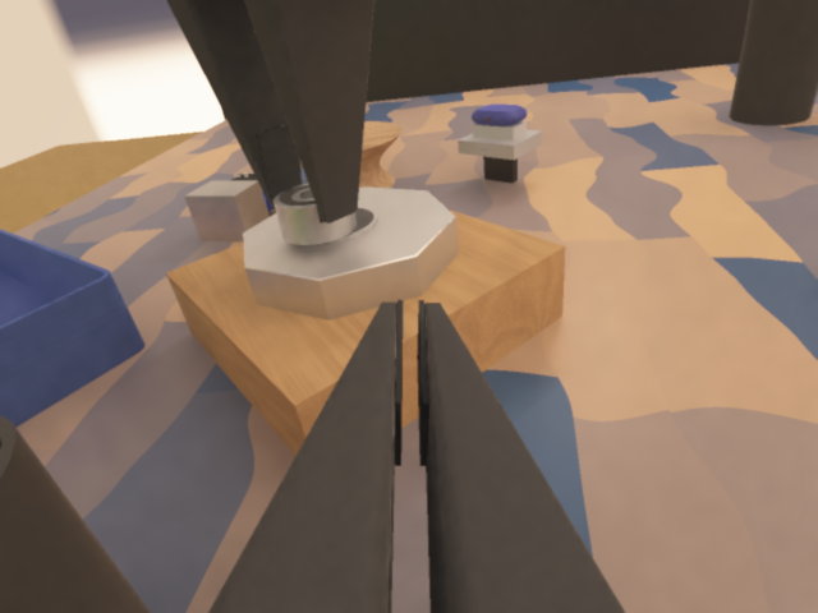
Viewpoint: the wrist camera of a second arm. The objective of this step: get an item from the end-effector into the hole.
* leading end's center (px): (319, 229)
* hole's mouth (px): (337, 221)
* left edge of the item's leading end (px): (282, 235)
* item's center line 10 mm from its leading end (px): (315, 207)
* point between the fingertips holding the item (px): (312, 209)
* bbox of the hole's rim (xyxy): [300, 207, 374, 238]
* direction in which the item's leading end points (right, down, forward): [0.11, 0.86, 0.50]
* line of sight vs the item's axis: 68.8 degrees
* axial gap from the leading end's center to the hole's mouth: 0.6 mm
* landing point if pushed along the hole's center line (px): (319, 230)
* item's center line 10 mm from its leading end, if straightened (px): (314, 207)
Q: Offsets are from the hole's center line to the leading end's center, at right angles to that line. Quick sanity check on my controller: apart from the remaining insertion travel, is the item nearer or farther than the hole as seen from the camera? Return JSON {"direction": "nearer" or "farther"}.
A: {"direction": "nearer"}
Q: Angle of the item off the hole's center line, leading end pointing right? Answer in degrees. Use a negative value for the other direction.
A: -1.2
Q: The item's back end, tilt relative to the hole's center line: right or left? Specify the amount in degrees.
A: right, 1.2 degrees
